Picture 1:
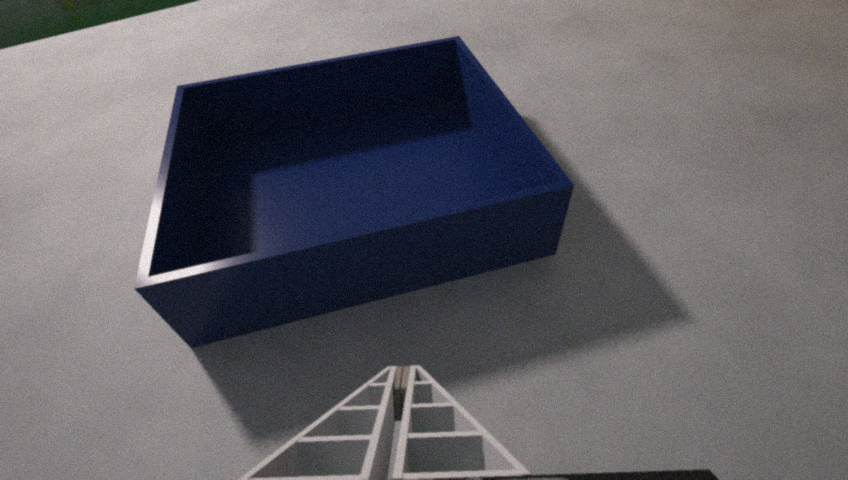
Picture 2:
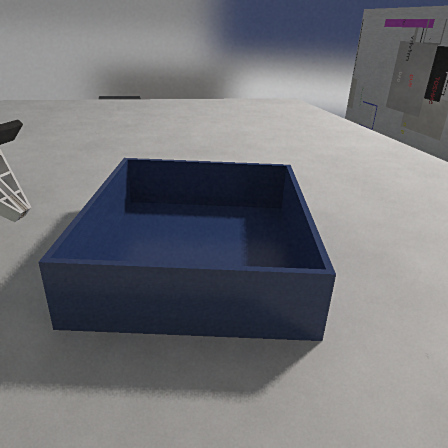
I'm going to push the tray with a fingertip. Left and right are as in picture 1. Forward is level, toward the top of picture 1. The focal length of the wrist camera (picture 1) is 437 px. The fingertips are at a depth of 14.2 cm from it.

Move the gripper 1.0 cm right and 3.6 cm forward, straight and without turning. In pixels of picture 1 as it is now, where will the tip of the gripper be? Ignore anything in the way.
[432, 289]

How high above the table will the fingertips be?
2.6 cm

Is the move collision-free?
Yes.
